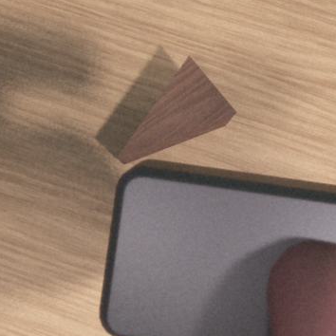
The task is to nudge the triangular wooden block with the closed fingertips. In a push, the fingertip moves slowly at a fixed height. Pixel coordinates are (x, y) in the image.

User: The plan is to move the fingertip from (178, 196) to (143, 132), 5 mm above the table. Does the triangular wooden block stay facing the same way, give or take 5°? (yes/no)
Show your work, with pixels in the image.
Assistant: In the image, it goes mostly up.
The center of mass is at (179, 115). Projected to the push's height, it's at (178, 121).
The push's line passes left of the center of mass.
Pushing up, left of the center of mass, turns it clockwise.
Answer: no
